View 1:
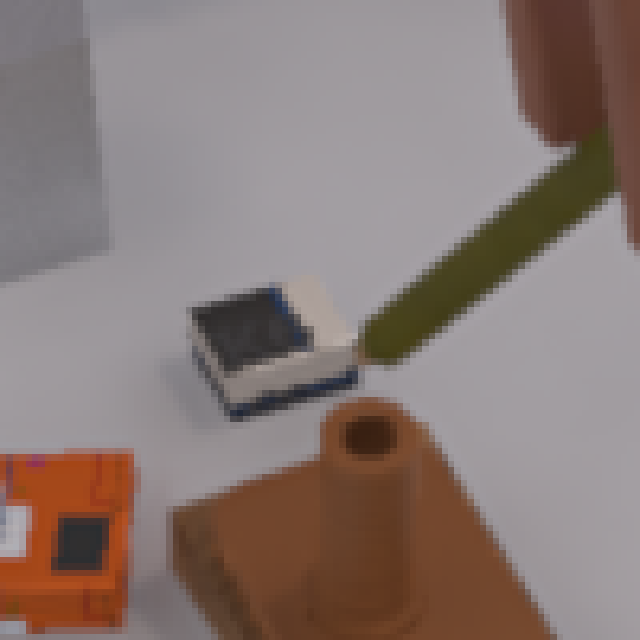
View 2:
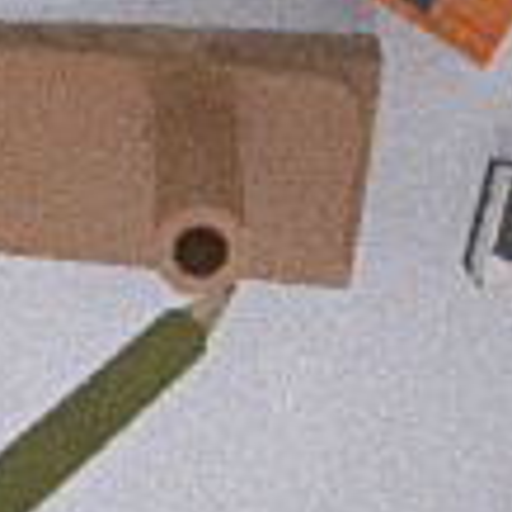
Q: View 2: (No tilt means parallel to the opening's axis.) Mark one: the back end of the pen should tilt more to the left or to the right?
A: right

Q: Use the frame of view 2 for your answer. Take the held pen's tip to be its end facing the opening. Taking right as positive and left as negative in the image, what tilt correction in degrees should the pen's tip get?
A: -31°

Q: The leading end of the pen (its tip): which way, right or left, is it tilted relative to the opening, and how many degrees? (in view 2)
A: Right, 31°

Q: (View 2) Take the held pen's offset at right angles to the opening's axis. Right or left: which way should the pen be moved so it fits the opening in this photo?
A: left

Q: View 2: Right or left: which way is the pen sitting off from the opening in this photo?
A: right

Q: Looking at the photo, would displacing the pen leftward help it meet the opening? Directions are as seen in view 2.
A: Yes
